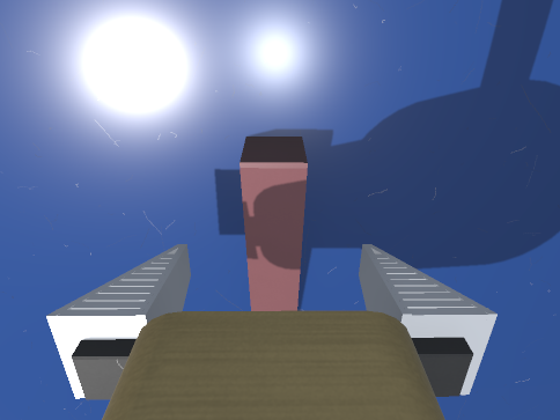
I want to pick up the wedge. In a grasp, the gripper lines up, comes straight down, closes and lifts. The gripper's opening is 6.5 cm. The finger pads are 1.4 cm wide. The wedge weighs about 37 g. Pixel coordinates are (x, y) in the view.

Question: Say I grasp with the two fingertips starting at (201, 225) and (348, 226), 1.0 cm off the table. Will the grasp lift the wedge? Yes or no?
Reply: Yes
